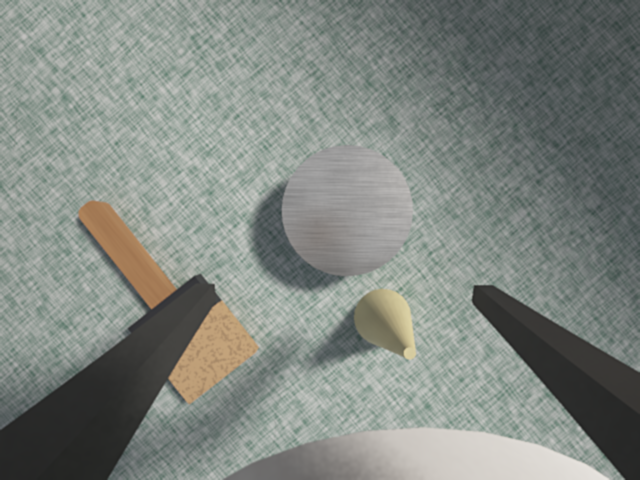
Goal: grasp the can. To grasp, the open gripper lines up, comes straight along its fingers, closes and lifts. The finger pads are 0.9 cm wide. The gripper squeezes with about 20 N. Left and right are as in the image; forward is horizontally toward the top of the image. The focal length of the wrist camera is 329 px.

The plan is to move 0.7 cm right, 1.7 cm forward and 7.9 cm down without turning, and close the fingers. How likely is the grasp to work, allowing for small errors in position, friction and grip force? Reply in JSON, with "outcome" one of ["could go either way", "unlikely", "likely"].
{"outcome": "could go either way"}

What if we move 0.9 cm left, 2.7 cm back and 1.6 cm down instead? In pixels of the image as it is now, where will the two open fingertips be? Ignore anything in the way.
[207, 342] and [437, 343]

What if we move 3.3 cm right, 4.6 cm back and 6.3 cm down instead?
[302, 348] and [478, 349]

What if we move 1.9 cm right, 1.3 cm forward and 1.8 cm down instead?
[267, 259] and [496, 260]

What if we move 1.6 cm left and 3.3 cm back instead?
[178, 368] and [434, 369]

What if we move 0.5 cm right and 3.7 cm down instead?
[246, 280] and [449, 281]

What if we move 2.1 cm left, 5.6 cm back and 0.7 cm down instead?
[173, 413] and [417, 414]

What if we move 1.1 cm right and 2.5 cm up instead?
[224, 304] and [536, 305]

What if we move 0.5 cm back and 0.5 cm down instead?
[219, 301] and [467, 302]
